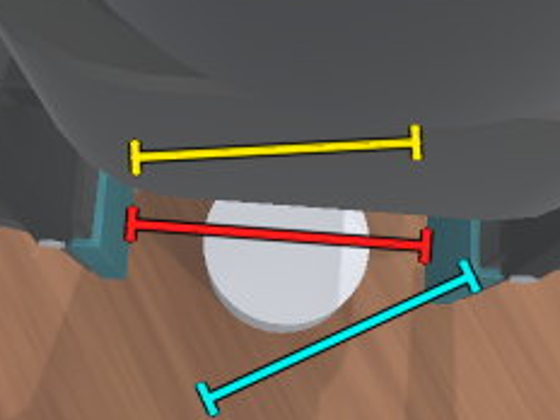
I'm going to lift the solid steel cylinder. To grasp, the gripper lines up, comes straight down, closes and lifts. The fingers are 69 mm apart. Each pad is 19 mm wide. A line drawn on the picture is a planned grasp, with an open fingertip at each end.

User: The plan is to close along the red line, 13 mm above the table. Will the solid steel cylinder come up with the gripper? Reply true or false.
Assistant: true
